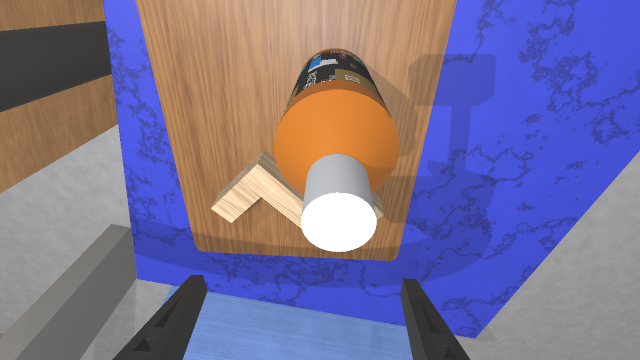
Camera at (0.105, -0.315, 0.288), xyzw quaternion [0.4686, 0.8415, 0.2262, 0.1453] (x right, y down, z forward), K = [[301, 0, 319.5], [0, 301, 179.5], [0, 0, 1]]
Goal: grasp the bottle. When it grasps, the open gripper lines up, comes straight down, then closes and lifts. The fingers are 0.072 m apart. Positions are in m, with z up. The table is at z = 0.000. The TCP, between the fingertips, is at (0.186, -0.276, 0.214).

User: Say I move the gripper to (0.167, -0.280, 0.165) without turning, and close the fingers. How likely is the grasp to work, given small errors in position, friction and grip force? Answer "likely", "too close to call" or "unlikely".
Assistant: likely
